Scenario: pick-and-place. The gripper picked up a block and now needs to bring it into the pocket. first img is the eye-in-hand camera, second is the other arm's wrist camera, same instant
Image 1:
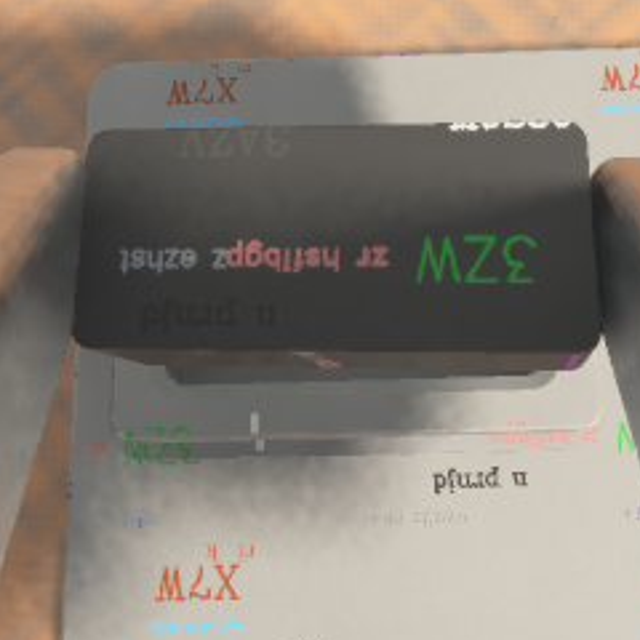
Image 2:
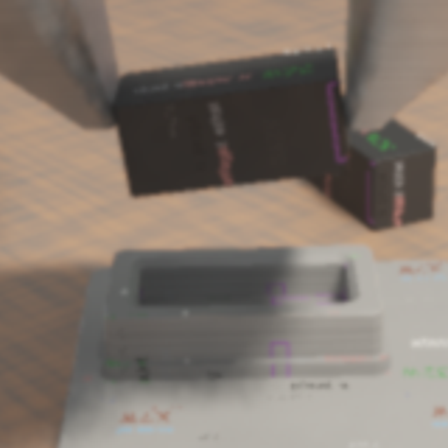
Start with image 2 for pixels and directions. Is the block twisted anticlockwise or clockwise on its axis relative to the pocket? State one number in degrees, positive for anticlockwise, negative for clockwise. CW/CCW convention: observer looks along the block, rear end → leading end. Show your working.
Across its leading end, its midline runs from (133, 179) to (349, 153)
Matched to the pocket, that would run from (133, 181) to (349, 151)
So it's rolled about 3° clockwise
Answer: -3
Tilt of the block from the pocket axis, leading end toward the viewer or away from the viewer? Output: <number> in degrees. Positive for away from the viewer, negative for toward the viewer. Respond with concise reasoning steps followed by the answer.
If it were straight, the block would be seen about 67° from end-on
It's seen about 66° from end-on
Its rear end leans 67 - 66 = 1° toward the viewer, so its leading end points away from the viewer
Answer: 1
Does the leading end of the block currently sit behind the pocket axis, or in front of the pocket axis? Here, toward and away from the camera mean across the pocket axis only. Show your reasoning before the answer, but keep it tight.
Leading end at (240, 166), pocket at (242, 279)
Gap along the axis ≈ 27.9 mm
Pushed straight in, it lands at (243, 282)
Its miss has a component of 2.9 px toward the viewer
Scale that way ≈ 2.09 px/mm
Offset = 2.9 / 2.09 = 1.4 mm
Answer: In front
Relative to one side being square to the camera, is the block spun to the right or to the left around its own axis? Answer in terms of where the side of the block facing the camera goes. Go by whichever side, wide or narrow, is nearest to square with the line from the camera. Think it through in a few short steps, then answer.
Across its leading end, its midline runs from (133, 179) to (349, 153)
Square to the camera, that would run from (133, 184) to (348, 149)
So it's rolled about 6° to the left
Answer: Left
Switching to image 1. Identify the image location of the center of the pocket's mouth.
(351, 293)
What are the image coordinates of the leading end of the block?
(354, 267)
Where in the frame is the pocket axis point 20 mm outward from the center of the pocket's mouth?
(353, 266)
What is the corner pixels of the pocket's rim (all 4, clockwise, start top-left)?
(167, 217), (529, 206), (547, 374), (163, 384)
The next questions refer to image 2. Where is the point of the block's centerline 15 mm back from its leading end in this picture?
(230, 101)
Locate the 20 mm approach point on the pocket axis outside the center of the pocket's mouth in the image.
(241, 197)
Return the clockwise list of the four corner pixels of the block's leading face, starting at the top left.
(138, 160), (348, 135), (350, 173), (128, 199)
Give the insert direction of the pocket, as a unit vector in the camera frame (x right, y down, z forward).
[0.01, 0.90, 0.43]
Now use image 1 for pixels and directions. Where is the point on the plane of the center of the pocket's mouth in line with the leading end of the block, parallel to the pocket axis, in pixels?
(351, 304)
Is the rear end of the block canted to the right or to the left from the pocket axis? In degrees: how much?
7° left
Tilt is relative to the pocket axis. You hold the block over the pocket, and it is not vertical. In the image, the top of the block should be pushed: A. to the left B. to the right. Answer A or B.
B
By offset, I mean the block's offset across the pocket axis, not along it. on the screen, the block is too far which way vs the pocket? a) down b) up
a
